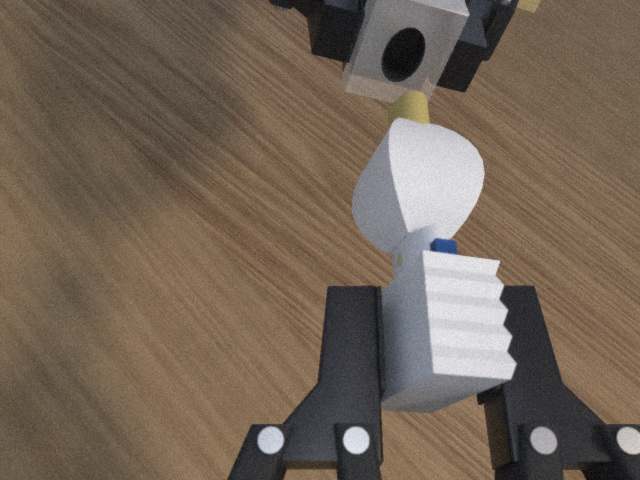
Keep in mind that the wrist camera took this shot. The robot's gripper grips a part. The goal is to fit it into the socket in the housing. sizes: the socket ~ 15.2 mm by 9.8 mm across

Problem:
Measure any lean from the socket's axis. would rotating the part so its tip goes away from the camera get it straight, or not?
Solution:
yes
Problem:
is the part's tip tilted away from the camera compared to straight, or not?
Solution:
no
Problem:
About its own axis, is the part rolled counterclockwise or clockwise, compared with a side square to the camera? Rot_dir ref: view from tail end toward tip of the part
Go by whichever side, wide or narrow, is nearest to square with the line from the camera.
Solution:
Clockwise
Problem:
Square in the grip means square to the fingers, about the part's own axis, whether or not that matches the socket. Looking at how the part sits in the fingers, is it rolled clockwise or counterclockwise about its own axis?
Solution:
Clockwise
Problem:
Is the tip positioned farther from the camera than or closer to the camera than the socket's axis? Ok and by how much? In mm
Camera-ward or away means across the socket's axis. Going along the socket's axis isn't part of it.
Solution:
Farther, 7.5 mm
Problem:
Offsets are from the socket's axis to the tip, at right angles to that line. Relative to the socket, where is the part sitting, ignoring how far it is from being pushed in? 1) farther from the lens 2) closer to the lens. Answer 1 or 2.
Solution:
1
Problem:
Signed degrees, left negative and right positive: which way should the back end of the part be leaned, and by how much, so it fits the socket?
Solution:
+3°
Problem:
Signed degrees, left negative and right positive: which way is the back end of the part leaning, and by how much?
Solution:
-3°
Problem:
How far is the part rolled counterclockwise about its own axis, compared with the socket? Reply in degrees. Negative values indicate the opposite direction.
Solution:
-1
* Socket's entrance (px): [403, 55]
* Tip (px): [407, 108]
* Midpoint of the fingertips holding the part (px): [425, 298]
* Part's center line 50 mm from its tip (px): [422, 285]
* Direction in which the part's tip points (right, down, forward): [0.00, -0.89, 0.46]
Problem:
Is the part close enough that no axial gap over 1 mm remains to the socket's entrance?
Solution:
No
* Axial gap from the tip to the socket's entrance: 13.6 mm
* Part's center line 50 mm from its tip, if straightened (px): [429, 250]
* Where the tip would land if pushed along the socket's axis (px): [402, 80]
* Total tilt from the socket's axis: 16°
